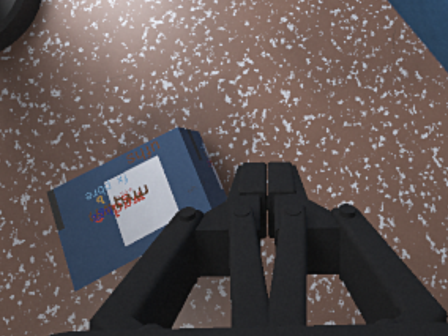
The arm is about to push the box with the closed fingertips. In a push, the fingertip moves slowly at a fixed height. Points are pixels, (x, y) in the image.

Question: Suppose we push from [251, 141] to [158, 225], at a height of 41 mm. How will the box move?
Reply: It slides, and turns clockwise by about 50° (seen from above).
